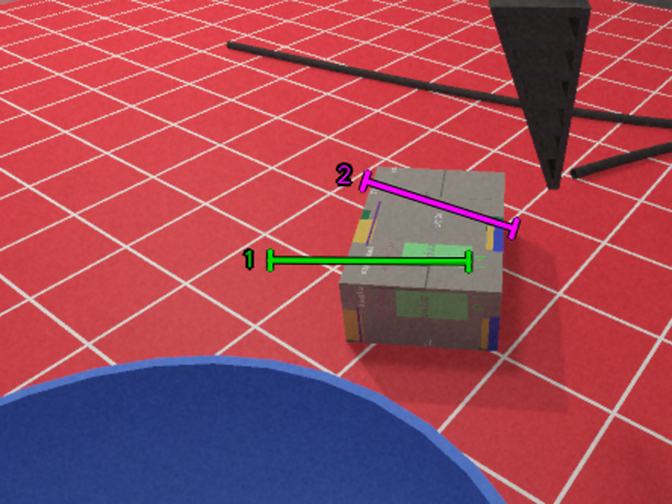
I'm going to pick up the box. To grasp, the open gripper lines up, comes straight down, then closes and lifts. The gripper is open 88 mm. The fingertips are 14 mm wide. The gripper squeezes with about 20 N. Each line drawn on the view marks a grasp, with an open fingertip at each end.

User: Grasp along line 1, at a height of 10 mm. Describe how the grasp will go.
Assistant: A finger hits the box on the way in.
